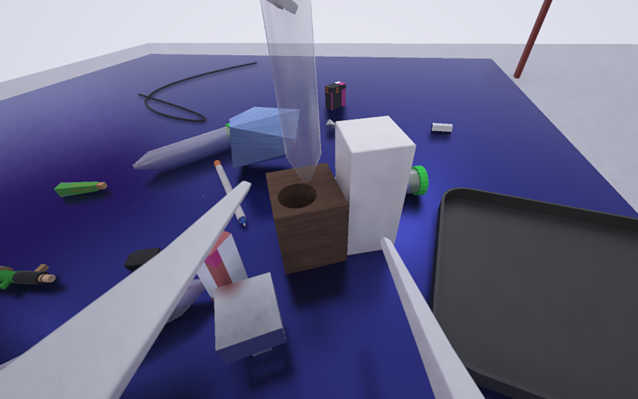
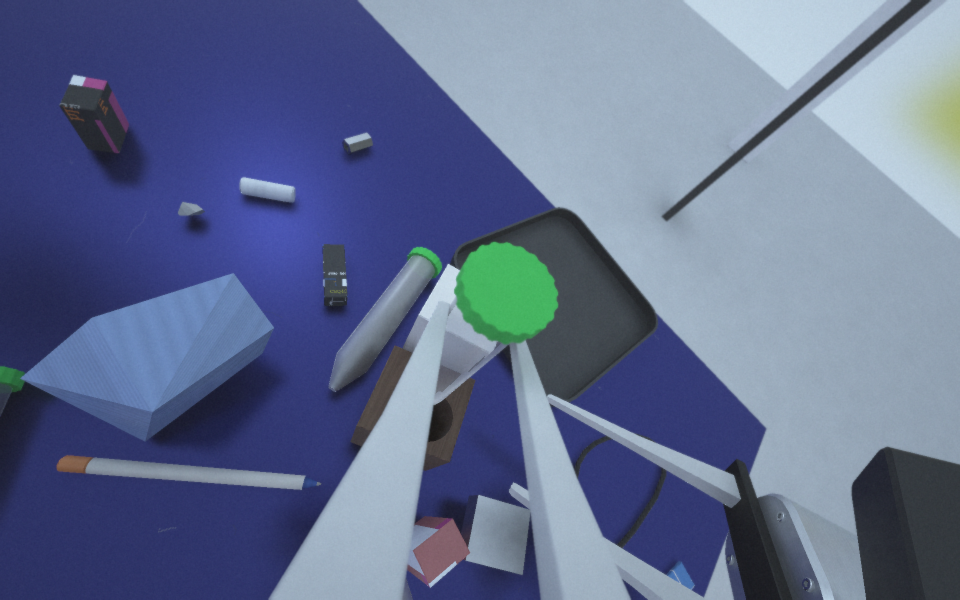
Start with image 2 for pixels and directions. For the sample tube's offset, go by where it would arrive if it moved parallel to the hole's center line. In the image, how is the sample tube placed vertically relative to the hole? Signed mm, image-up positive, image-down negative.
+12.6 mm

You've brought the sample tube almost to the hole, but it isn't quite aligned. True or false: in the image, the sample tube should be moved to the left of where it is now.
False

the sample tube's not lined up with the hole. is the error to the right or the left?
to the left

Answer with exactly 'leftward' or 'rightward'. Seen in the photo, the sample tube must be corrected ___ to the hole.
rightward
